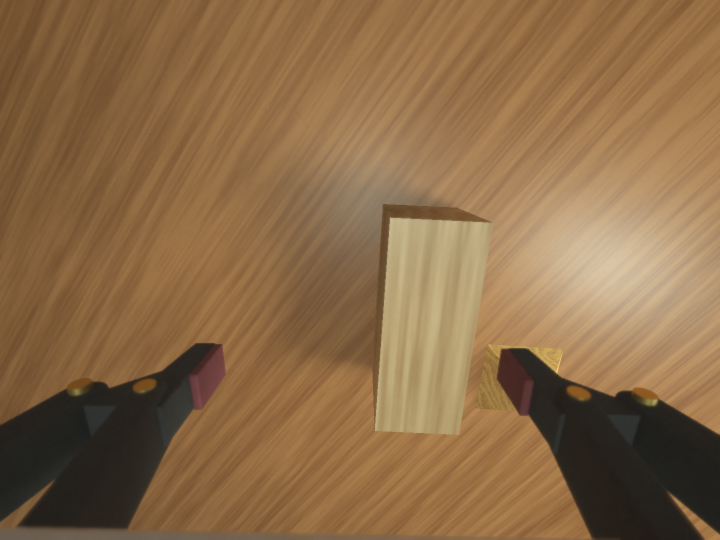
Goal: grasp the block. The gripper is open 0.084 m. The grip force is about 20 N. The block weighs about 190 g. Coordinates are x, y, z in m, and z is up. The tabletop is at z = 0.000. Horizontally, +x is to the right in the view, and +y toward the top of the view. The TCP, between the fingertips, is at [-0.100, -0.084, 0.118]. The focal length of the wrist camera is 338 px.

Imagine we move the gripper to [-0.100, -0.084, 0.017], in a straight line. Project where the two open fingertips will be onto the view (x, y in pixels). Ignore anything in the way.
[291, 267] and [433, 269]

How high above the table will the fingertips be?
0.017 m

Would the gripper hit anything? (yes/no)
yes
